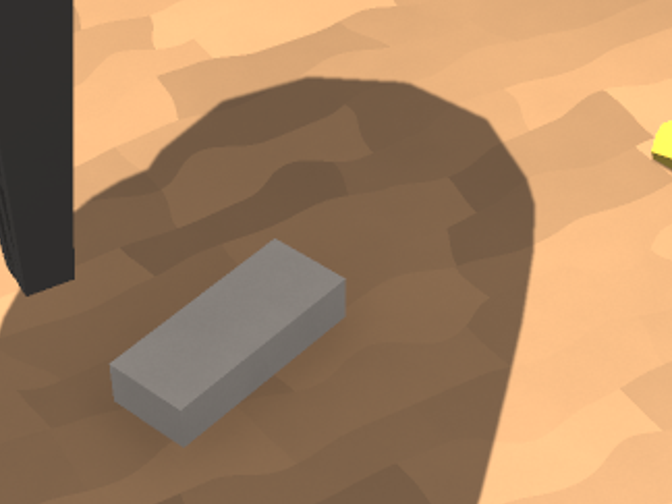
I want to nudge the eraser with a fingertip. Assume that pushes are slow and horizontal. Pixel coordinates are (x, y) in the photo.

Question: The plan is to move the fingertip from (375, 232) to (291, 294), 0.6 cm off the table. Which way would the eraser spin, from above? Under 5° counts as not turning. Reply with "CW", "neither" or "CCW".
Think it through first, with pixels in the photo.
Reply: In the photo, it goes mostly left.
The center of mass is at (230, 339).
The push's line passes through the center of mass.
Pushing left, through the center of mass, slides it with almost no turn.
Answer: neither
